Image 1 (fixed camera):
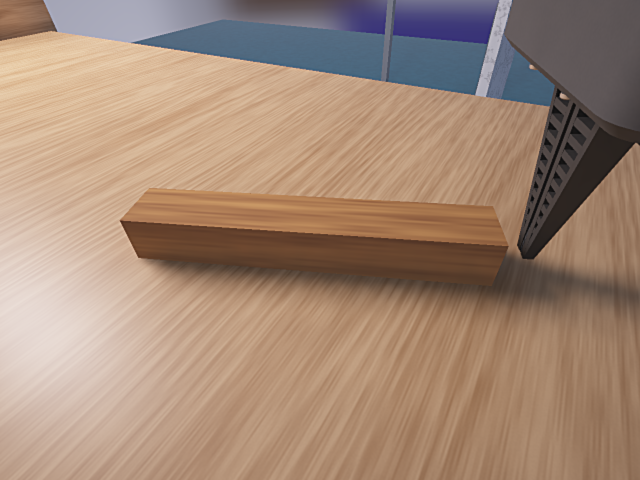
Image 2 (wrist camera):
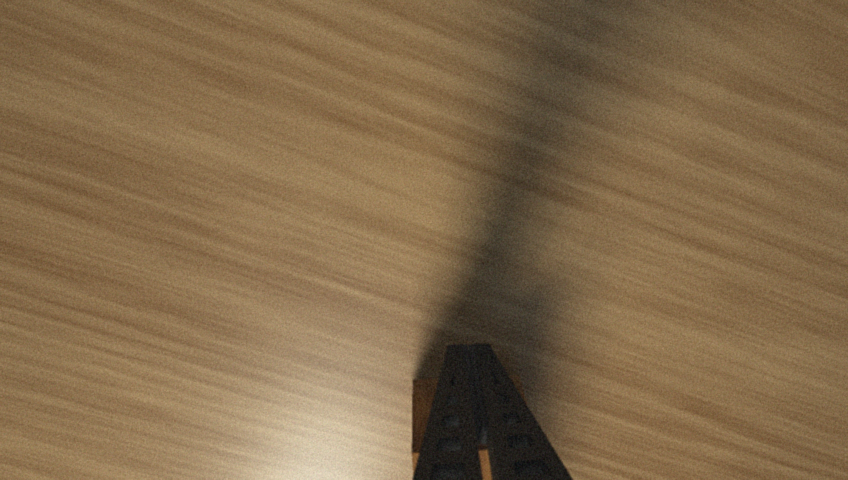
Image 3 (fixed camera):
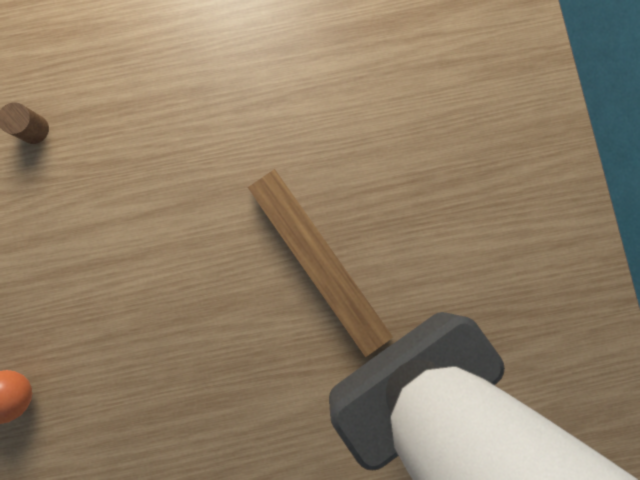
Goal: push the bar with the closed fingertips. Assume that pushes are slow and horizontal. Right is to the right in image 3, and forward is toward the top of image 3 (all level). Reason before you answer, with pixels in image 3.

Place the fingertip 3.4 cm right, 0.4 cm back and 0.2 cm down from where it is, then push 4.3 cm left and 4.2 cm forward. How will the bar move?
Center of mass: [319, 261]
Path: [422, 363] to [377, 319]
The line of the push goes through the center of mass.
That leaves almost no lever to turn it.
Answer: It slides along with almost no turn.
